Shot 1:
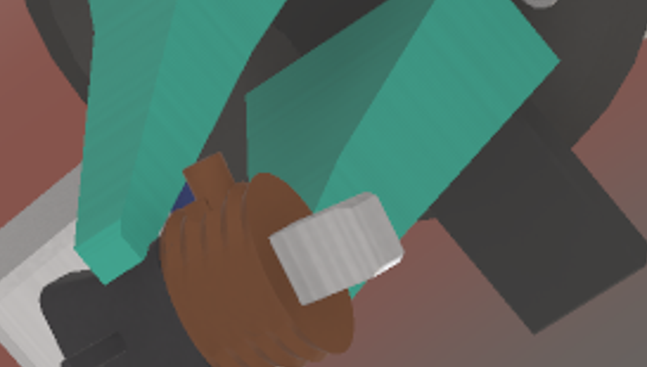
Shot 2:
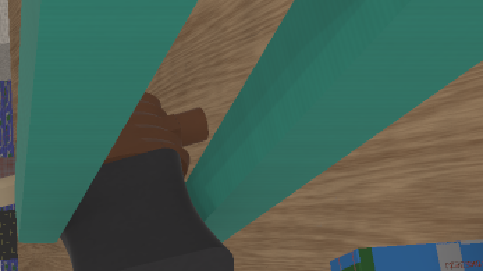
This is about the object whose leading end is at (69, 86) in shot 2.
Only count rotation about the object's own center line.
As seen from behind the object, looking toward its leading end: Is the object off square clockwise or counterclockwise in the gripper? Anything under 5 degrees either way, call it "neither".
counterclockwise
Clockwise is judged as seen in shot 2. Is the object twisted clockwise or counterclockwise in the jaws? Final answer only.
counterclockwise
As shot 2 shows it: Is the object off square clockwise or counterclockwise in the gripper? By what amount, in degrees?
19 degrees counterclockwise
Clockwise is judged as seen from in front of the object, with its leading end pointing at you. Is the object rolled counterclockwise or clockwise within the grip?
clockwise
